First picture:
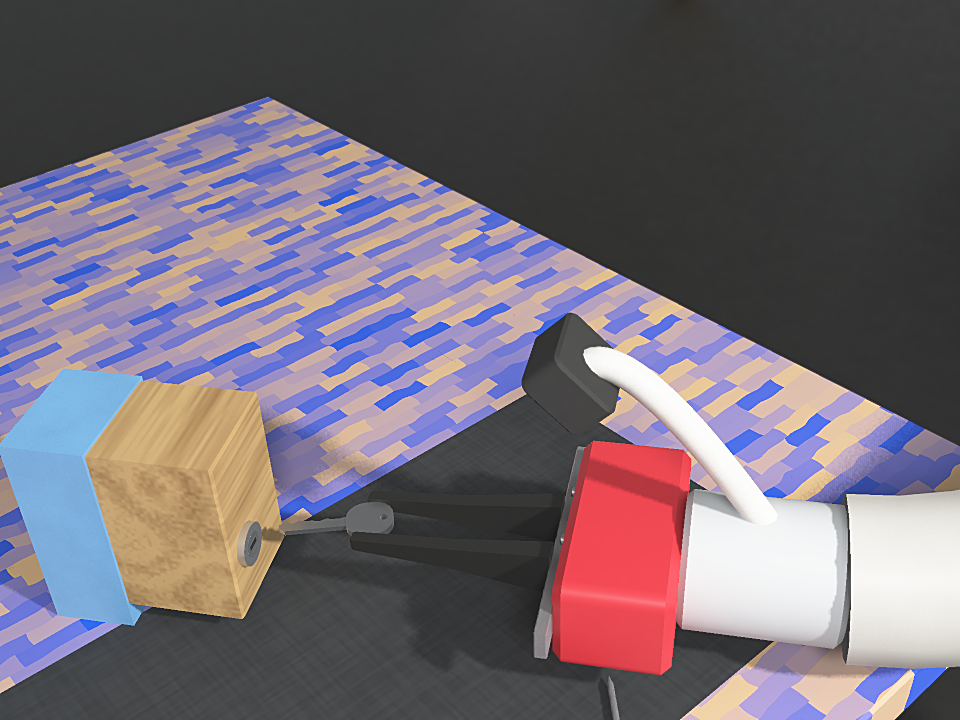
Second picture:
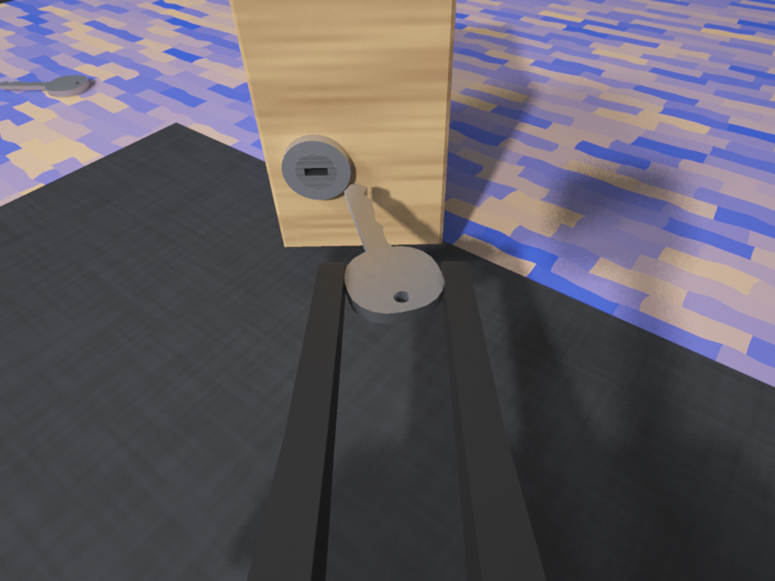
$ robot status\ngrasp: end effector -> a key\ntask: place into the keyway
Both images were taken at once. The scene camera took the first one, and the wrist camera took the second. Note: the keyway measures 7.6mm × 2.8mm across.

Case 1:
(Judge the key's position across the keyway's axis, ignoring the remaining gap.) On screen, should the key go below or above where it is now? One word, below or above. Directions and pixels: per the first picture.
below
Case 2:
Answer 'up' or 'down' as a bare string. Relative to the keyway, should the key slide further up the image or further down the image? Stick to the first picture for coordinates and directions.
down
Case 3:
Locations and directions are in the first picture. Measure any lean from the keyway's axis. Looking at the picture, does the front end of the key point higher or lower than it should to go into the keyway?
lower
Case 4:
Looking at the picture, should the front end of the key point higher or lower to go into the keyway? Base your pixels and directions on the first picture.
higher
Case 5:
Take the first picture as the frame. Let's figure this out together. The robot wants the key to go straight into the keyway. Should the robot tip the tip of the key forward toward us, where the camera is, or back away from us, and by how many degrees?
Back away from us, 10 degrees.
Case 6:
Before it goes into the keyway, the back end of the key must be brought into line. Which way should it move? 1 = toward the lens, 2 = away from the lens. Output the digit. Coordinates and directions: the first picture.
1
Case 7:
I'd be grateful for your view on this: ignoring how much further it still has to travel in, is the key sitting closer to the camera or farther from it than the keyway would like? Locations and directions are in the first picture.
farther
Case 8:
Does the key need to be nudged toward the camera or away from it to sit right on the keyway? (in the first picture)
Toward it
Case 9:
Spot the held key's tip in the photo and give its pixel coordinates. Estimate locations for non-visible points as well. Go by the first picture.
(279, 528)
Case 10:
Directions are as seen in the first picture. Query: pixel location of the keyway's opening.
(253, 544)
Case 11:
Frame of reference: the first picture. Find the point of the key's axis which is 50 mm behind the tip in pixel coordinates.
(379, 519)
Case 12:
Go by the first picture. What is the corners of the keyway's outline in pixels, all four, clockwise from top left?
(255, 536), (256, 540), (250, 551), (249, 547)
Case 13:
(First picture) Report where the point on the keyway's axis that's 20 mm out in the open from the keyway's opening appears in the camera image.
(291, 548)
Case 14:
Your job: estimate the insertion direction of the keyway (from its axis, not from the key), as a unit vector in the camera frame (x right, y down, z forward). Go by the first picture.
[-0.98, -0.09, 0.20]
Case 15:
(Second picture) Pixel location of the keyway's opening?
(316, 171)
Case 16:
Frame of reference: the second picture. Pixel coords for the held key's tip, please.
(354, 187)
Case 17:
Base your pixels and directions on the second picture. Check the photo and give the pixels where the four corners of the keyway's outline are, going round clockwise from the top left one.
(303, 168), (327, 167), (328, 175), (305, 175)
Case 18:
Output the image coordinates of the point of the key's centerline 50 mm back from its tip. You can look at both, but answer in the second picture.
(398, 294)
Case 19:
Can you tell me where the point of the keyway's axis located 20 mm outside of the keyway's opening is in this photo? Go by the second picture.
(309, 208)
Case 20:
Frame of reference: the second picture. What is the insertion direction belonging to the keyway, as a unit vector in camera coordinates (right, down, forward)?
[-0.01, -0.71, 0.71]
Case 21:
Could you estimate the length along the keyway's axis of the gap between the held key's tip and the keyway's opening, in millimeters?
9 mm
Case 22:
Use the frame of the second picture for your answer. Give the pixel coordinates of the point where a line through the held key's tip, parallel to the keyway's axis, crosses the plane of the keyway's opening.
(355, 171)
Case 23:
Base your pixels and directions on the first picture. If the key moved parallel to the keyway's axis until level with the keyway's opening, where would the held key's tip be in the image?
(262, 526)
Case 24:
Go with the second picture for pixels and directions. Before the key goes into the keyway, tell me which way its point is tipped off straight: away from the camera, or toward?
Away
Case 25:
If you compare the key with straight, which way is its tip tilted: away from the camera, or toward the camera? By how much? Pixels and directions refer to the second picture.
Away from the camera, 5 degrees
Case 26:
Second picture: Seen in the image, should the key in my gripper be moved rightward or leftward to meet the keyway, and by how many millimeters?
Leftward, 13 mm
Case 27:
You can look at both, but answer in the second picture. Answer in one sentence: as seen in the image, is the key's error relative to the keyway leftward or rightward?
Its error is rightward.
